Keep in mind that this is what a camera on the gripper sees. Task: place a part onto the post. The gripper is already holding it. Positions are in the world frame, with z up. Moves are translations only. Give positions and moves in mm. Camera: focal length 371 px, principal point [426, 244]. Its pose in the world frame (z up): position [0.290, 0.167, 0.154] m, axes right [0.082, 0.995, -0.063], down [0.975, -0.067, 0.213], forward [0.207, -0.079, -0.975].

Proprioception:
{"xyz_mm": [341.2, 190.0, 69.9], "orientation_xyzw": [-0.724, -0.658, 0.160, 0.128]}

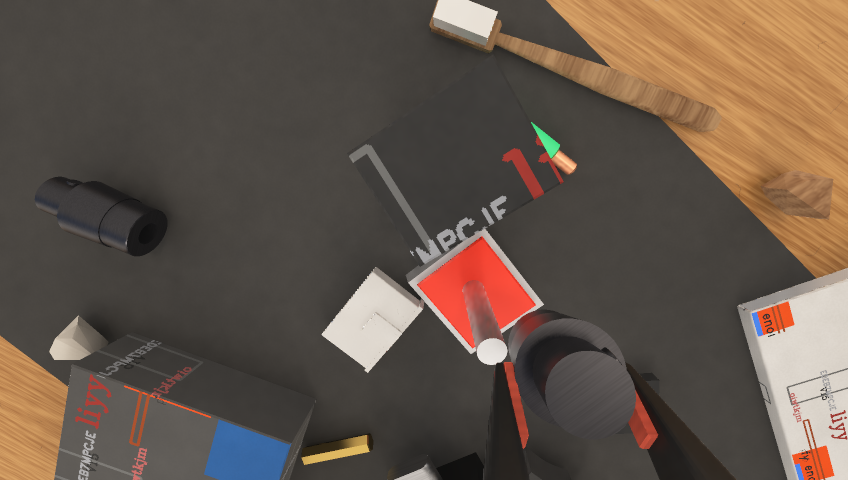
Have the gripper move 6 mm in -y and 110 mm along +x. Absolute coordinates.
[451.2, 184.0, 69.9]
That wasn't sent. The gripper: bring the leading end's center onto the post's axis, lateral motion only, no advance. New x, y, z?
[345.0, 174.9, 70.4]
